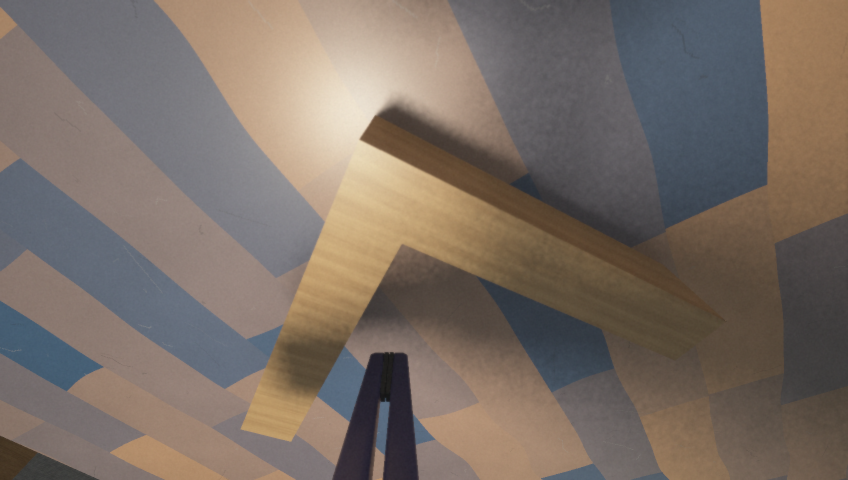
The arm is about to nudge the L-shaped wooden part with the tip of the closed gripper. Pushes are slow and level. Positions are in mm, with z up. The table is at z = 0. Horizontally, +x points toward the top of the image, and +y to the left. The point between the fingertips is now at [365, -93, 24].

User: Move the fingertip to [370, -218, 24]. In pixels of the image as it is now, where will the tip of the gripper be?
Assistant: [739, 343]

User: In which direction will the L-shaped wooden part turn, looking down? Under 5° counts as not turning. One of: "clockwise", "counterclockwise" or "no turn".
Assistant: no turn

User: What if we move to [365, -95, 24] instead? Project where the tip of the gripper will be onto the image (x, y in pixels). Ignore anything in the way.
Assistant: [396, 356]

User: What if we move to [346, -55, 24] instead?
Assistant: [294, 389]

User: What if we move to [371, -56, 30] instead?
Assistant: [276, 359]
